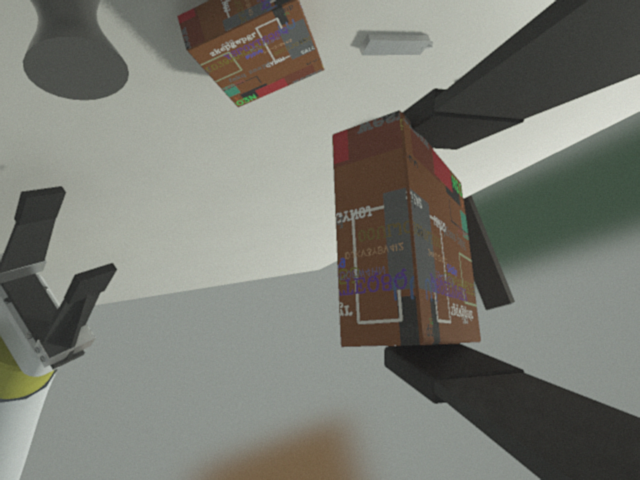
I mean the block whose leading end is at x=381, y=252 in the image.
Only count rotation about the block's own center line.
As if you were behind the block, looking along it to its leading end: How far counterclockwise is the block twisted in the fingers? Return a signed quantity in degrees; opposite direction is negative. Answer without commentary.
-11
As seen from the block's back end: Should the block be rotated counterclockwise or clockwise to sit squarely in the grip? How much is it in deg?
Counterclockwise, 11°
